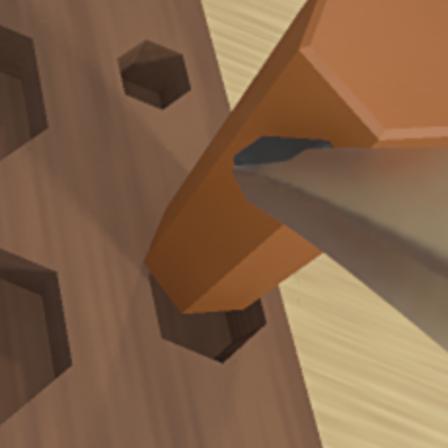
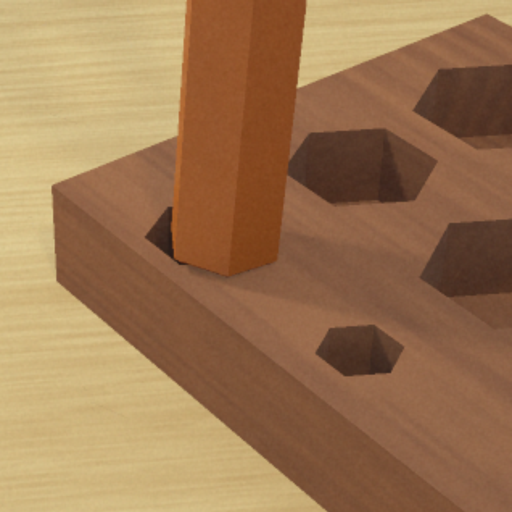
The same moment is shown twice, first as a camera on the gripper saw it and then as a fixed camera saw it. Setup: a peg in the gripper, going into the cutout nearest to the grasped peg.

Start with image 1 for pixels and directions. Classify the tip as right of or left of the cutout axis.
Left

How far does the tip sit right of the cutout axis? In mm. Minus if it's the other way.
-0.8

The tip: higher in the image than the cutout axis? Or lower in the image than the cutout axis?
Higher

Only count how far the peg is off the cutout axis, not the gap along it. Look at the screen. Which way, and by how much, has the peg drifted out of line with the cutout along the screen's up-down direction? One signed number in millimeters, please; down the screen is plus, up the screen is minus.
-9.7 mm

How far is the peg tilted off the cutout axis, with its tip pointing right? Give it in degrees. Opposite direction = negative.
4

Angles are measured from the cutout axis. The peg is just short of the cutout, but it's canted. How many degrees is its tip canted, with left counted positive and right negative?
-4°

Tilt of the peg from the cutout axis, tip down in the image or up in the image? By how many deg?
Up, 1°

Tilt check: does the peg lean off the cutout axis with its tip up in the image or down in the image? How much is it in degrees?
Up, 1°

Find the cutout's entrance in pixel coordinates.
(207, 298)

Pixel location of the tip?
(202, 258)

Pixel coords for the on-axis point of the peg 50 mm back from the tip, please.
(267, 191)

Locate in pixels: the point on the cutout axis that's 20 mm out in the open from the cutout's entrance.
(236, 277)

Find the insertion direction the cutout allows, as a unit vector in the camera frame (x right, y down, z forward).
[-0.16, 0.42, 0.90]

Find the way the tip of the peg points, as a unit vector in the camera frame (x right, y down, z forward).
[-0.09, 0.40, 0.91]

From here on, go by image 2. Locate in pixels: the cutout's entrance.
(203, 233)

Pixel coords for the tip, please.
(223, 247)

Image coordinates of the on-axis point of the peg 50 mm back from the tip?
(239, 71)

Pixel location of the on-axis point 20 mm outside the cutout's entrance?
(204, 168)

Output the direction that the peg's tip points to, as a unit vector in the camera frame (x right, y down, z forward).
[-0.04, 0.77, 0.64]

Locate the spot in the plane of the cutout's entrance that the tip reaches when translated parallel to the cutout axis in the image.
(223, 250)

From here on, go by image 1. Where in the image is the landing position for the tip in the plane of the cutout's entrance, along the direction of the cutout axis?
(201, 260)

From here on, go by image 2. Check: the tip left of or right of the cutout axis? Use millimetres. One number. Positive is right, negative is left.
5.4
